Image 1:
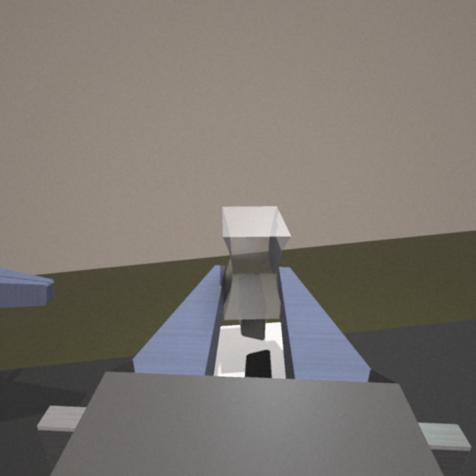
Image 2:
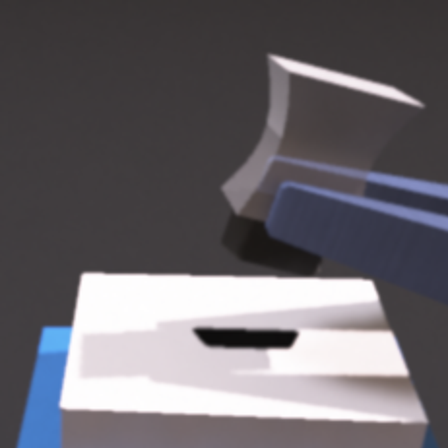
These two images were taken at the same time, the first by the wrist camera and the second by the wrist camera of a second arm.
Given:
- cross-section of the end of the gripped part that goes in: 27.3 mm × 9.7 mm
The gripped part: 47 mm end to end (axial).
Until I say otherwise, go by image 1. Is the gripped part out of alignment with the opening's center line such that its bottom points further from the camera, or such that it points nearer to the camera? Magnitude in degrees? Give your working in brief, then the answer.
If it were straight, the gripped part would be seen about 68° from end-on
It's seen about 53° from end-on
Its upper end leans 68 - 53 = 15° nearer to the camera, so its bottom points further from the camera
Answer: further, 15 degrees

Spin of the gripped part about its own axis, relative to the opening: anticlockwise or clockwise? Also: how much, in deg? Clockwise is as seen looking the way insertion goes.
anticlockwise, 5 degrees

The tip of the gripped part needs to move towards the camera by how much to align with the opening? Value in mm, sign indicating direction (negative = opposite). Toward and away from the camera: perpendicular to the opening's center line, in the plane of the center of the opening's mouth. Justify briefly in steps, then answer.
Image 1: bottom at [250, 320], opening at [258, 365]
Image 2: bottom at [271, 263], opening at [246, 338]
Let g be the gap along the axis, d the offset away from image 1's camera, and s the offset to the right in image 1
s ≈ -1.5 mm
In image 1 it looks 18.3 mm out along the axis: 0.88 g + 0.48 d = 18.3
In image 2 it looks 4.2 mm across the axis (right is positive): -0.98 d - 0.17 s = 4.2
Solving: g = 23.0 mm, d = -4.0 mm
Answer: -4.0

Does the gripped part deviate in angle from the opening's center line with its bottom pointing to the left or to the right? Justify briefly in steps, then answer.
Bottom at [250, 320]
30 mm back along its center line: [252, 258]
If it were straight, that would be at [244, 252]
The difference has a component of 7.1 px to the right
At about 2.44 px/mm, that's 7.1 / 2.44 = 2.9 mm
Its upper end leans asin(2.9 / 30) = 6° that way, so its bottom points to the left
Answer: left
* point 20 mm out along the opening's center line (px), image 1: [254, 323]
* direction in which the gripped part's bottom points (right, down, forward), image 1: [0.00, 0.92, 0.40]
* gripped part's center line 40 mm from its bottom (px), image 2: [332, 107]
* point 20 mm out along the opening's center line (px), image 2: [254, 271]
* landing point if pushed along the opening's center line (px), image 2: [262, 341]
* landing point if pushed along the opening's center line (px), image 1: [255, 370]
